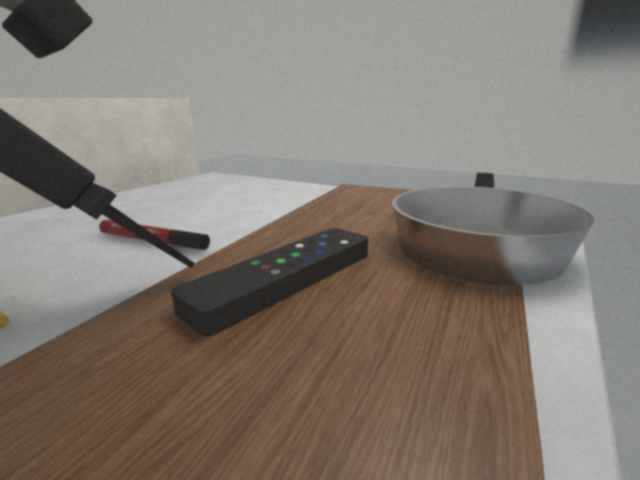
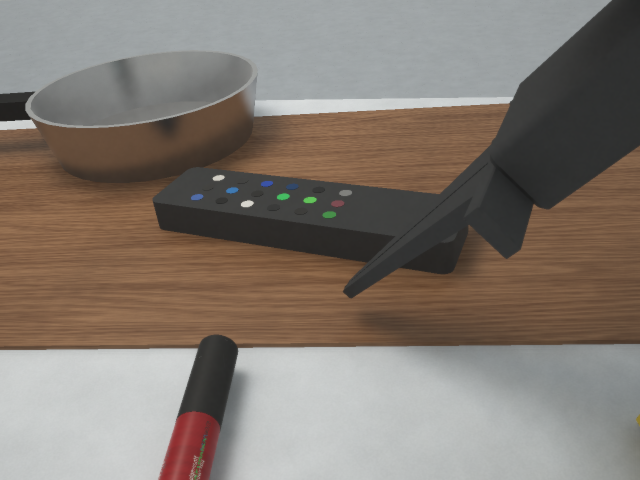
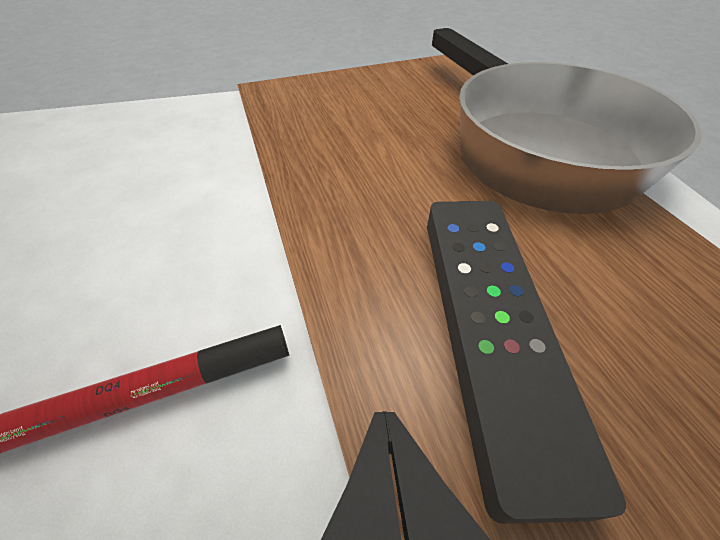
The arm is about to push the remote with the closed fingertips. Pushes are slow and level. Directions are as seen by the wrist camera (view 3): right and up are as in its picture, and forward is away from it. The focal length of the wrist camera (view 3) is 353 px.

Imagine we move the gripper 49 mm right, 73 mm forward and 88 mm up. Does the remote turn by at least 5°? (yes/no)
yes

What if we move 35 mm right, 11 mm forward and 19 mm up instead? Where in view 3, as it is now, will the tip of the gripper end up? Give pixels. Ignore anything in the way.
(459, 366)

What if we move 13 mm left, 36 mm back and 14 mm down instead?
(352, 507)

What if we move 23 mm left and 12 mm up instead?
(330, 387)

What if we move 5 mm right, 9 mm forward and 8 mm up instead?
(393, 392)
